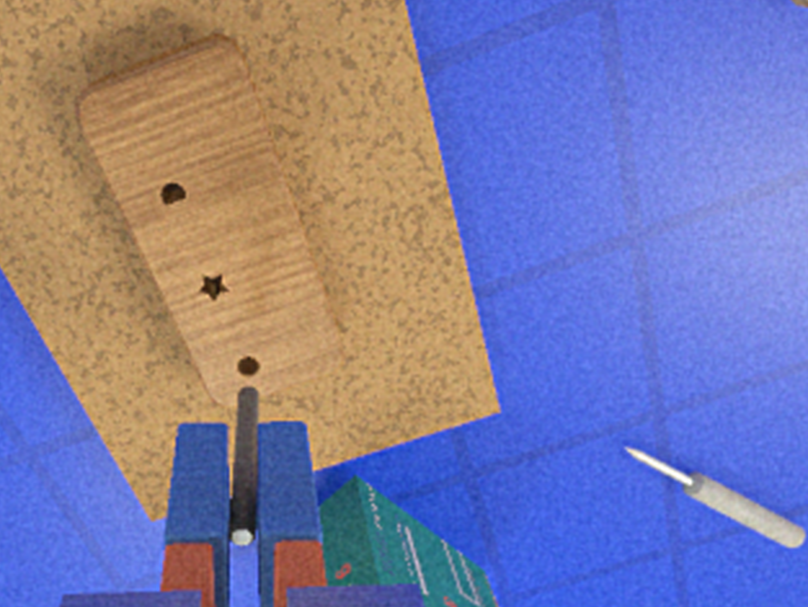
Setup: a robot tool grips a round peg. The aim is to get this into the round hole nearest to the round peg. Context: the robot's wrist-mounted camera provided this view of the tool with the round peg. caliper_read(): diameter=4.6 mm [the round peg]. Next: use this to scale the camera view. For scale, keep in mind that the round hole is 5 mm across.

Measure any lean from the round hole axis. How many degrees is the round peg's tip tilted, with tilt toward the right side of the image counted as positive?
2°
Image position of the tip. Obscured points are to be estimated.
(248, 393)
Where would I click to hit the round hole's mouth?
(248, 367)
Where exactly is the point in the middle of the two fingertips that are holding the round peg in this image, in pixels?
(242, 476)
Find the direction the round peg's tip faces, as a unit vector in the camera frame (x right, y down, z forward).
[-0.03, -0.52, 0.85]
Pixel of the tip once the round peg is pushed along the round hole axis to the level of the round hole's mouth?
(247, 359)
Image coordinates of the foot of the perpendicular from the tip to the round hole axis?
(248, 401)
